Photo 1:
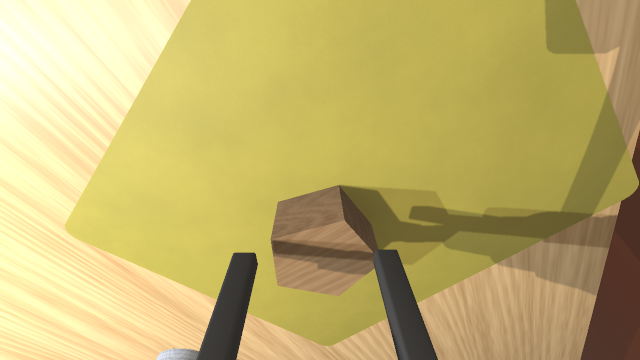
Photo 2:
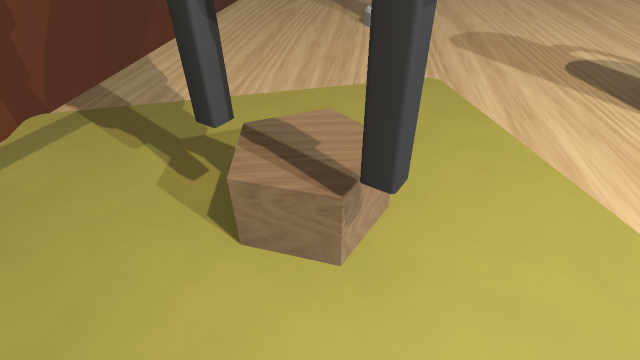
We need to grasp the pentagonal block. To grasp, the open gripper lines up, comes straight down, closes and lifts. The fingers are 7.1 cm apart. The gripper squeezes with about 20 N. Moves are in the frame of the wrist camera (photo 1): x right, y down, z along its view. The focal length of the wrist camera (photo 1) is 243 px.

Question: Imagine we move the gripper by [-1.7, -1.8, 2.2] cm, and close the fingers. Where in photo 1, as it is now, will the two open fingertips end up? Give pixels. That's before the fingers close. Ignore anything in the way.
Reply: [241, 222] and [343, 221]

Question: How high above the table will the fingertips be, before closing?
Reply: 2.2 cm

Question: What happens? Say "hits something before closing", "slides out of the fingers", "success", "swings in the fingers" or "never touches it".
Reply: hits something before closing
